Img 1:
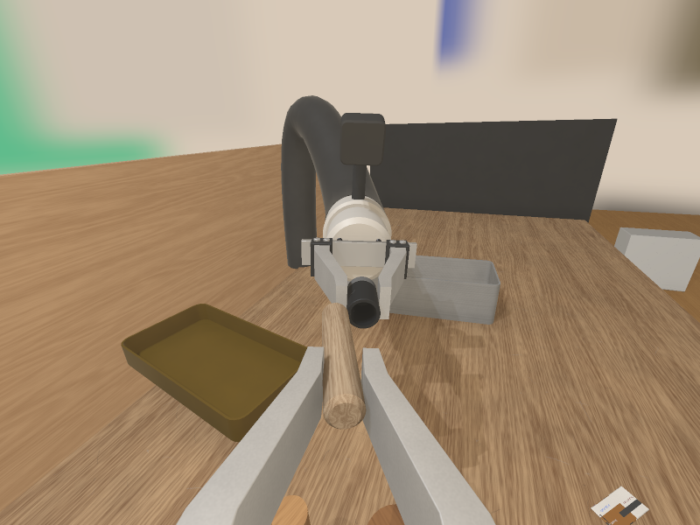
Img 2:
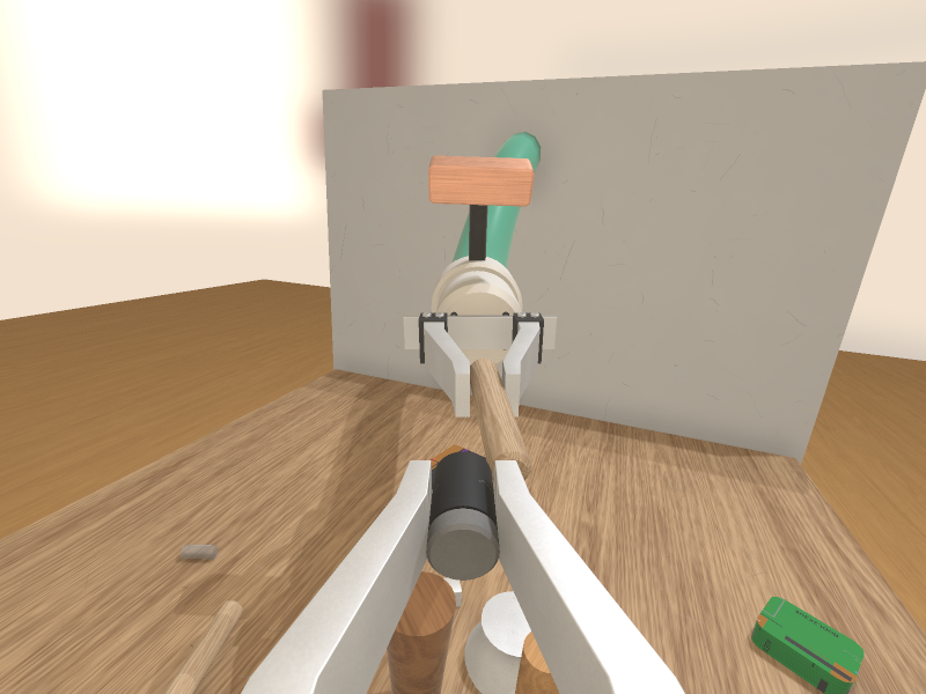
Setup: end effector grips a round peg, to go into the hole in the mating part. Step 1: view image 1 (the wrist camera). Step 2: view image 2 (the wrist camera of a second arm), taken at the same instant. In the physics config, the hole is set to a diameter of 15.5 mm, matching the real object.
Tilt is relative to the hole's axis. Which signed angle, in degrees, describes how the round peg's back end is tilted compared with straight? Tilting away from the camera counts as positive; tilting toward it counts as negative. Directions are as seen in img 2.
-4°
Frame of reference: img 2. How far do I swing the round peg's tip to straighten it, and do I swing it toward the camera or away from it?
4°, toward the camera
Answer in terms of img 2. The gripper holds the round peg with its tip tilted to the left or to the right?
The tip is tilted to the right.
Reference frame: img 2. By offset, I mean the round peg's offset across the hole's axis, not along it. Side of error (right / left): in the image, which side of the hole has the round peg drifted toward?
Right
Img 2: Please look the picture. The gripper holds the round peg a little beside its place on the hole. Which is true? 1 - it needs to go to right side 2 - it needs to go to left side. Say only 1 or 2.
2
